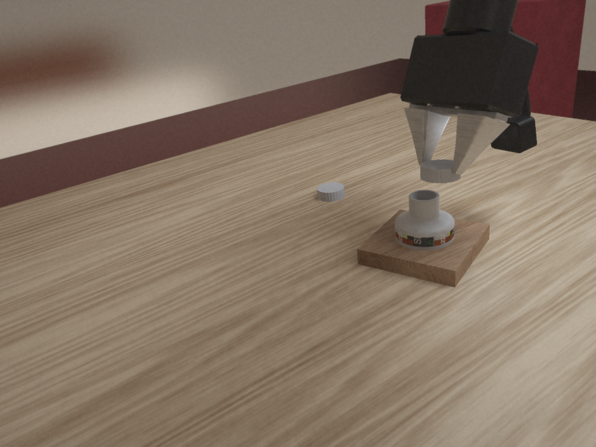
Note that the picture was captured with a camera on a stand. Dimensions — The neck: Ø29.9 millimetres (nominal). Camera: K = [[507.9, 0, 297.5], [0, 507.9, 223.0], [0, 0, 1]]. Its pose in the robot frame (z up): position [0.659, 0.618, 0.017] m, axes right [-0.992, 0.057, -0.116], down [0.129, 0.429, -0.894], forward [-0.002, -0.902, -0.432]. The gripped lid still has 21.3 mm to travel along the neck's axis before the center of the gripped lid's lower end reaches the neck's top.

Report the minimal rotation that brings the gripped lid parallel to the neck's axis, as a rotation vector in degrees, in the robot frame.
[-5, 2, 0]
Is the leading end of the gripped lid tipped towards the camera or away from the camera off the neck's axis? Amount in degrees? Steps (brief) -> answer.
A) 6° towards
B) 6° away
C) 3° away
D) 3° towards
If it were straight, the gripped lid would be seen about 68° from end-on
It's seen about 74° from end-on
Its tail end leans 74 - 68 = 6° away from the camera, so its leading end points towards the camera
Answer: A
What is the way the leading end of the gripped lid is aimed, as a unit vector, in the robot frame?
[0.03, 0.08, -1.00]
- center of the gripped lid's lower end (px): (440, 177)
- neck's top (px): (424, 195)
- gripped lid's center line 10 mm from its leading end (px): (440, 167)
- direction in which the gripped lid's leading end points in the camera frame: [0.09, 0.93, 0.35]
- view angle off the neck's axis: 66°
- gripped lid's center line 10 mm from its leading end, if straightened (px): (440, 167)
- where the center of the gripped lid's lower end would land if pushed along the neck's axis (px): (440, 197)
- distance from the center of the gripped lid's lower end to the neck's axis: 17.1 mm
